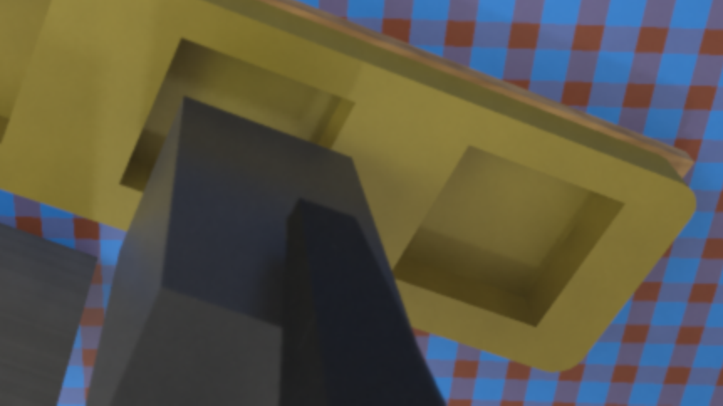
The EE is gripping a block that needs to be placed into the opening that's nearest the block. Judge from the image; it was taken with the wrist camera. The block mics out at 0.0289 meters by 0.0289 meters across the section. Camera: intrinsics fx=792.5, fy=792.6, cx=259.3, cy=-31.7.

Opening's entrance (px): (234, 144)
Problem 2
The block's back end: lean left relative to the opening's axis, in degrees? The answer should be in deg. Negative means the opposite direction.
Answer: -3
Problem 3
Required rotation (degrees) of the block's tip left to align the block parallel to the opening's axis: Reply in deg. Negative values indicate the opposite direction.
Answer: -3
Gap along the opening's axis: 11.0 mm
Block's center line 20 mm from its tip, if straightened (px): (229, 297)
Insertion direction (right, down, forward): [0.01, -0.37, 0.93]
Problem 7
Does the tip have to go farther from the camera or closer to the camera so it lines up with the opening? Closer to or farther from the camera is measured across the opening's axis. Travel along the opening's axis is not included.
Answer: Closer
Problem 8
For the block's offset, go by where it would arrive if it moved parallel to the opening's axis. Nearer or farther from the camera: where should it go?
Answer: nearer
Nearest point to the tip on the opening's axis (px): (231, 183)
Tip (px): (234, 204)
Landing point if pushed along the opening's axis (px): (237, 163)
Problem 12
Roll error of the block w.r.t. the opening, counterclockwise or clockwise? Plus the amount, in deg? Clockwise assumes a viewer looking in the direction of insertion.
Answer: 0°
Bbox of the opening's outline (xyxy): [118, 37, 355, 240]
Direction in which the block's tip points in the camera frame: [-0.05, -0.22, 0.97]
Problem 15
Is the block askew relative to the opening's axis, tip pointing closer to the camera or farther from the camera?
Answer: Farther
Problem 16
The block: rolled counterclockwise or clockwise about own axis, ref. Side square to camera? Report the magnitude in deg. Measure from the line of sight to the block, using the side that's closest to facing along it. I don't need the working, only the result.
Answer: 24° clockwise
